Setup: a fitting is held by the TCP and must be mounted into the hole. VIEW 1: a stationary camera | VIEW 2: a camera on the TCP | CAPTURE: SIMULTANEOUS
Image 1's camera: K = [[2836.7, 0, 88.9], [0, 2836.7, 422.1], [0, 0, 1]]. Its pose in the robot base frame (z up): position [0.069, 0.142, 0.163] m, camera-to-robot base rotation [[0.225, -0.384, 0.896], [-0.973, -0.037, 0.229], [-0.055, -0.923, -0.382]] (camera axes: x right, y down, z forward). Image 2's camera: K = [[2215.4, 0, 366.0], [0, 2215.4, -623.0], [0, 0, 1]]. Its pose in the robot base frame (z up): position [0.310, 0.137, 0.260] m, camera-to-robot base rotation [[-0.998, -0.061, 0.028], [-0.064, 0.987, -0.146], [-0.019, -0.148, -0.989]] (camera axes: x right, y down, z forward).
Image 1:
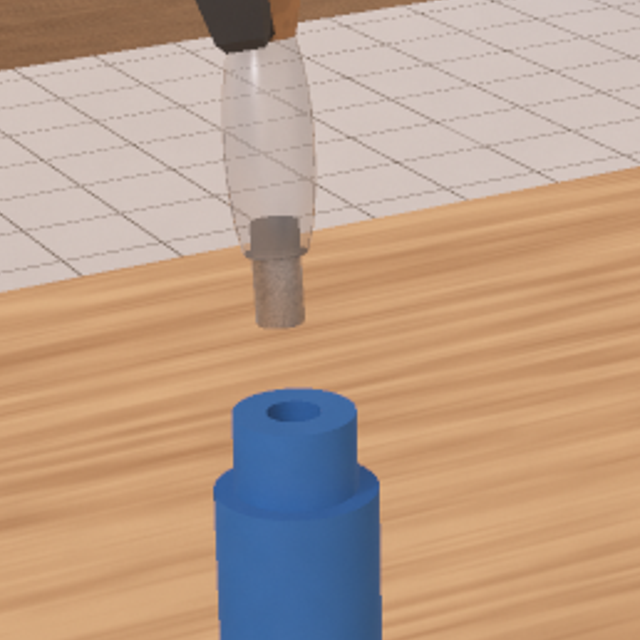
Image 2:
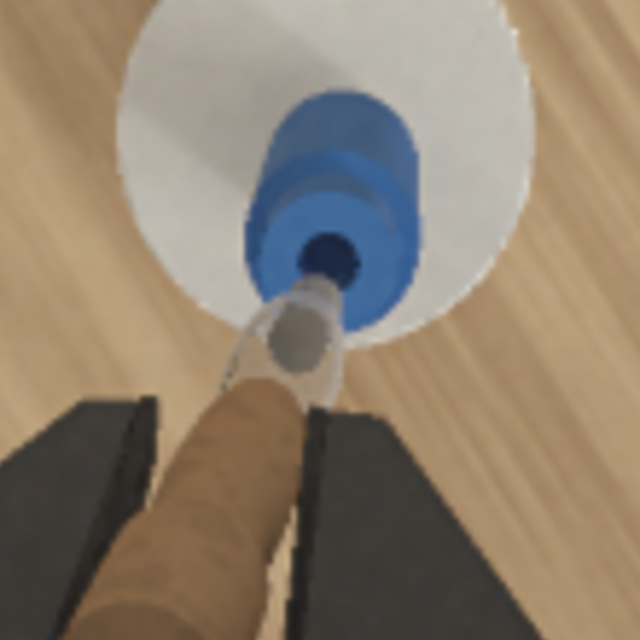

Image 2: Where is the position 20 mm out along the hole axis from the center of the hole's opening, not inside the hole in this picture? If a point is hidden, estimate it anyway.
(319,328)
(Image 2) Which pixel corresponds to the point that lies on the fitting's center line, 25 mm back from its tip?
(264,414)
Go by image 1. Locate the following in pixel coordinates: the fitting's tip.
(280,322)
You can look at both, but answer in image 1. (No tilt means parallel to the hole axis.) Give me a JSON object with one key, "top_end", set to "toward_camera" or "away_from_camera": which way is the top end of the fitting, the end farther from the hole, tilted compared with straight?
{"top_end": "away_from_camera"}
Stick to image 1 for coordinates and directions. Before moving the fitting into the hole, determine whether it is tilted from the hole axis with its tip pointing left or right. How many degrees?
2 degrees right
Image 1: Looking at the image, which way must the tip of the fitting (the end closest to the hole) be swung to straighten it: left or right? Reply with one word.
left
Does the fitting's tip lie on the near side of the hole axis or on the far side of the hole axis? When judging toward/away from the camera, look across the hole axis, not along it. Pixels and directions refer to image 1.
Far side
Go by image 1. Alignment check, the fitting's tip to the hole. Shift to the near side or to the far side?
Near side
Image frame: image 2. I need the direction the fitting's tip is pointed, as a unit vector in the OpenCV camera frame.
[0.12, 0.10, 0.99]
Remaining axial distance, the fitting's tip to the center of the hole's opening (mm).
9 mm
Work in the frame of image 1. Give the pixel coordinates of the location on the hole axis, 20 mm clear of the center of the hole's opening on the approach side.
(288,210)
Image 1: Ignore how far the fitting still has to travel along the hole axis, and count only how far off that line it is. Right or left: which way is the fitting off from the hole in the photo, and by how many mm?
Left, 1 mm
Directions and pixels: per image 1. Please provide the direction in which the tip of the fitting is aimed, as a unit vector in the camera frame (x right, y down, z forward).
[0.08, 0.96, 0.28]
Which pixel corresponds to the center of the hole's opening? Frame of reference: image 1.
(294,411)
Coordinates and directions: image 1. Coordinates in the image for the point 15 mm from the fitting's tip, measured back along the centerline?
(270,165)
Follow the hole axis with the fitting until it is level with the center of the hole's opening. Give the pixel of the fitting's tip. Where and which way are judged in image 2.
(319,276)
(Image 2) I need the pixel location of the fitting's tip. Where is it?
(314,303)
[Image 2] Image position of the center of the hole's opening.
(328,263)
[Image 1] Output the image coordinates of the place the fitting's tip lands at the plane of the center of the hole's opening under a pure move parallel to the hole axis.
(283,408)
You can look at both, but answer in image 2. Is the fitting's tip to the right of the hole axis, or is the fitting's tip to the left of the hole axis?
Left
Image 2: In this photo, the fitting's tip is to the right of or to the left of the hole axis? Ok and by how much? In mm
1 mm left
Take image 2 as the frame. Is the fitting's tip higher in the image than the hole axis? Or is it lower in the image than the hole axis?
Lower
